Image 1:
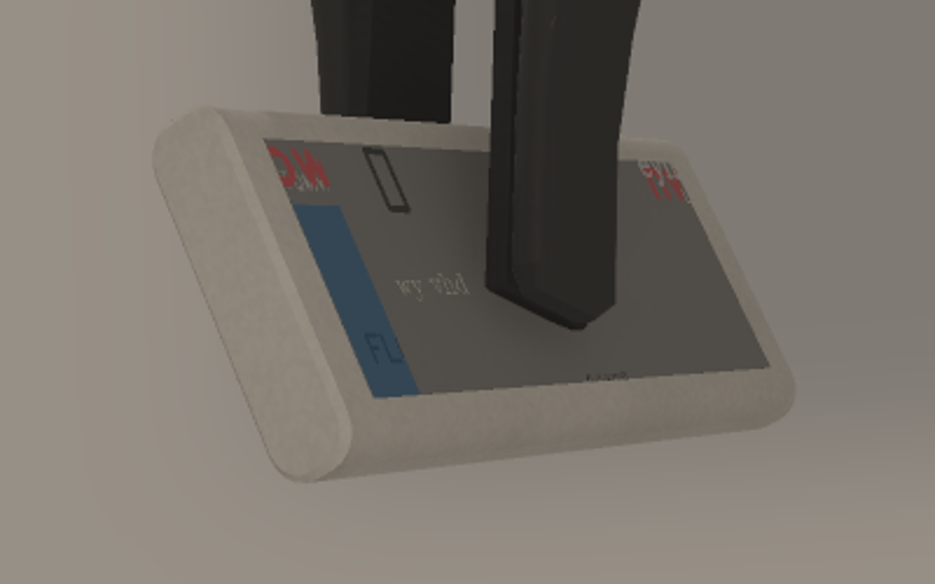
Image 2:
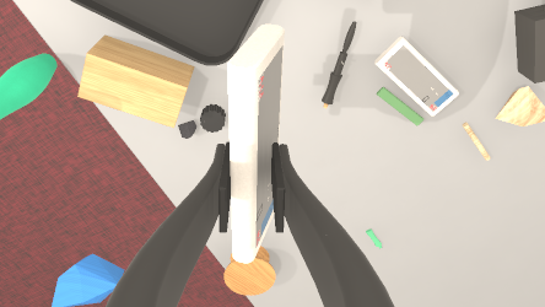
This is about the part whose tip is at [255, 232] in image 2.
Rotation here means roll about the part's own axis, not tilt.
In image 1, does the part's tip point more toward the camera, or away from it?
toward
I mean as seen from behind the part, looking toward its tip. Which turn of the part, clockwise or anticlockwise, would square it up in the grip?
anticlockwise
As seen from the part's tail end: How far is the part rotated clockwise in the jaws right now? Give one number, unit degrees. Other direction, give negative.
19.1
